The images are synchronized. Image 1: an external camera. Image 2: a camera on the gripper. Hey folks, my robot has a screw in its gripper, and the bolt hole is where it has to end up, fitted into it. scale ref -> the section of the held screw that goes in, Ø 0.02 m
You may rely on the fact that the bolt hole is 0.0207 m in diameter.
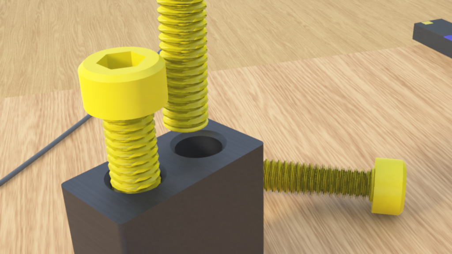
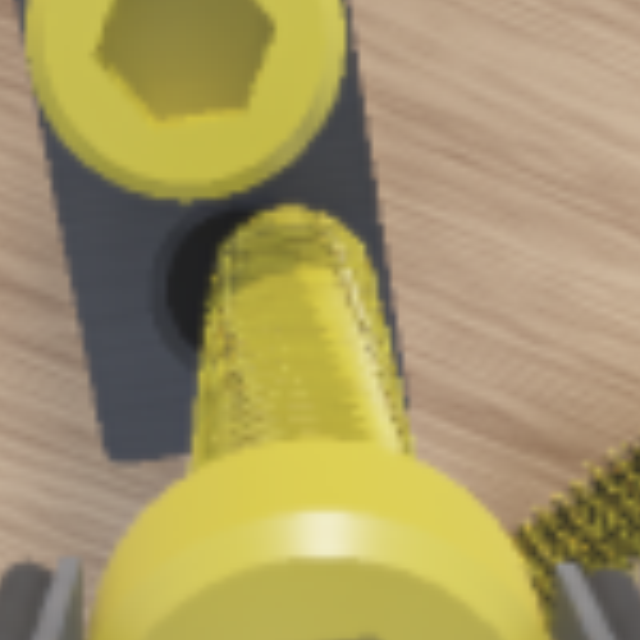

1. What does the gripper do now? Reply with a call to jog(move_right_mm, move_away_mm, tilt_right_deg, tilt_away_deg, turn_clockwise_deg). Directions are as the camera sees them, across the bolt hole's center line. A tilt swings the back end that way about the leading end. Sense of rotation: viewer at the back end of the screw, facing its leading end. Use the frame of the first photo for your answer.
jog(4.8, -3.2, -2, -1, 0)
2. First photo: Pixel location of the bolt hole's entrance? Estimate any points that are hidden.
(198, 143)
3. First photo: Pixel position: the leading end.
(185, 123)
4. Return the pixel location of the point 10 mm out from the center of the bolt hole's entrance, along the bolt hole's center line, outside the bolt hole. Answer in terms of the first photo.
(197, 122)
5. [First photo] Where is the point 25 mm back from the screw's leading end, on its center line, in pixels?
(183, 68)
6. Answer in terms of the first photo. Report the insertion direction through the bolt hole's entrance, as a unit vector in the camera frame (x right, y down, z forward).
[0.03, 0.88, 0.47]
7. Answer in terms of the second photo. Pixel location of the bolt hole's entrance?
(248, 293)
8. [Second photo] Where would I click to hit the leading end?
(291, 286)
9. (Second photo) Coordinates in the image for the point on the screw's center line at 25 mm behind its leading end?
(295, 340)
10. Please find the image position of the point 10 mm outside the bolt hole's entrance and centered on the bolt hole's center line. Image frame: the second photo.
(247, 309)
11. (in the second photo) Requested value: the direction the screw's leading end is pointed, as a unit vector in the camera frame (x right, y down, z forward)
[-0.01, -0.34, 0.94]
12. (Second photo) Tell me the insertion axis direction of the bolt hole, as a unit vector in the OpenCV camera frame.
[-0.01, -0.30, 0.96]
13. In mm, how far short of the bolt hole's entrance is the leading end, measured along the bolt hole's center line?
8.5 mm
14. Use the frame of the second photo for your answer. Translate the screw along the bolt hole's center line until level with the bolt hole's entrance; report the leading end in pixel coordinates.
(290, 274)
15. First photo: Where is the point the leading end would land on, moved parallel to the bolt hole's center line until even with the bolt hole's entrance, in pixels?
(186, 140)
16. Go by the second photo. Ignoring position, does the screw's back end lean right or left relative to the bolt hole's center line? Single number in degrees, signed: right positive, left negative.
0
